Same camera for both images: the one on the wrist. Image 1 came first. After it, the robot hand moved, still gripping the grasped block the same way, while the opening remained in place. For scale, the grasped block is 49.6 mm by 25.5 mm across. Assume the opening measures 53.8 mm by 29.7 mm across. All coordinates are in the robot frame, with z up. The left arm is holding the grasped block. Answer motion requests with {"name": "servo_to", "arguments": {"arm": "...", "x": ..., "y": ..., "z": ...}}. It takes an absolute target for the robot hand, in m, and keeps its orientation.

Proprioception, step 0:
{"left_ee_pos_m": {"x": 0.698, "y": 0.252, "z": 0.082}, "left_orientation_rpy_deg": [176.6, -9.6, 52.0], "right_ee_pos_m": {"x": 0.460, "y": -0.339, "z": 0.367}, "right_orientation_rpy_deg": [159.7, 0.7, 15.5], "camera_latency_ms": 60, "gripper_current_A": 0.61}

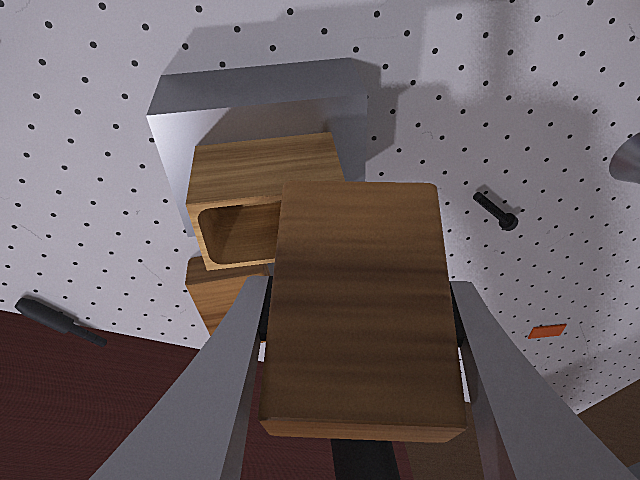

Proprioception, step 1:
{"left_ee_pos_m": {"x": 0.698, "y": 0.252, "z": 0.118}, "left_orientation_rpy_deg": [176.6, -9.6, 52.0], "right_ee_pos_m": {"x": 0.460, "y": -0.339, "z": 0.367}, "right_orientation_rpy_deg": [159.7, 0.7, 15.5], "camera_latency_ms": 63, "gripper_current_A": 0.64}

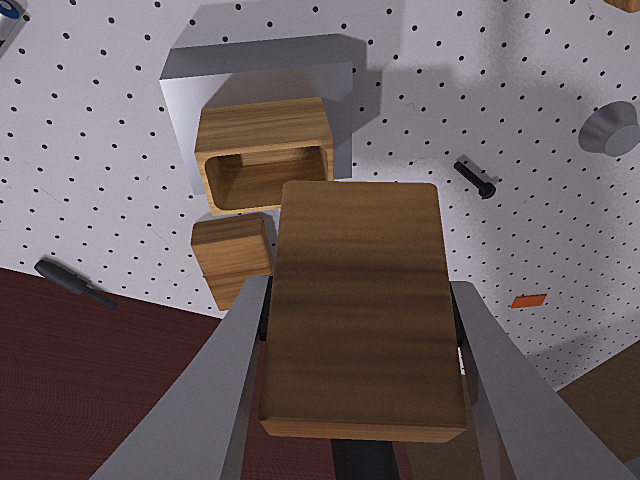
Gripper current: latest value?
0.64 A
